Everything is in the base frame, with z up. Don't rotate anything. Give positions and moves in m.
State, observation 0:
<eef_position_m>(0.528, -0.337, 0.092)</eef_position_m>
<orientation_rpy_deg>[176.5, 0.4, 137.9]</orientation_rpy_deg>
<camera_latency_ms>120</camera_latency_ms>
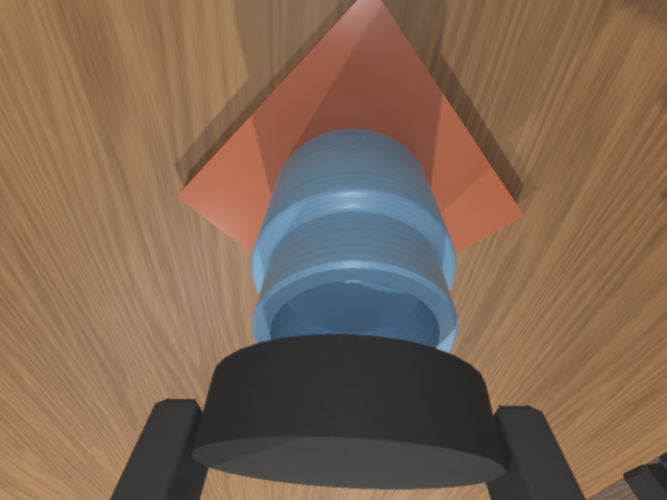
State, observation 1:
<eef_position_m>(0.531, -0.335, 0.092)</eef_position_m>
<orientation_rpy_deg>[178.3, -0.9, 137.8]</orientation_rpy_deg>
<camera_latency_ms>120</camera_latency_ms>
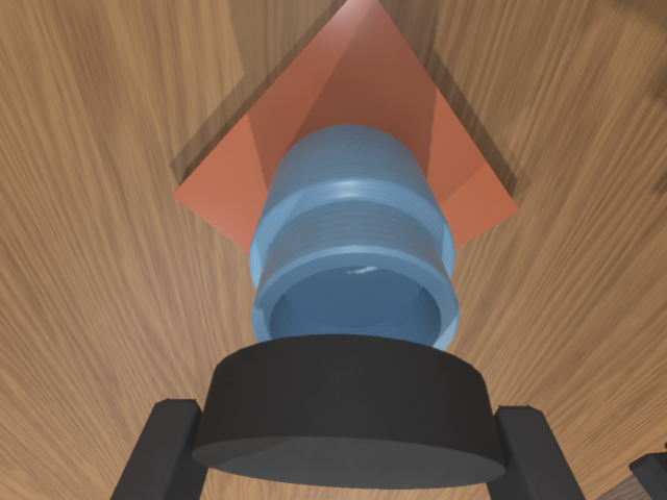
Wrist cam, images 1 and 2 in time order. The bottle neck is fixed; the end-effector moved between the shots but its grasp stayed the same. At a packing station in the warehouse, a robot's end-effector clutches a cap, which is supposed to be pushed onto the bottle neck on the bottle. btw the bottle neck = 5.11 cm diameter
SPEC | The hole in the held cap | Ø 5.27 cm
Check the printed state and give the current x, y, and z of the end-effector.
(0.531, -0.335, 0.092)
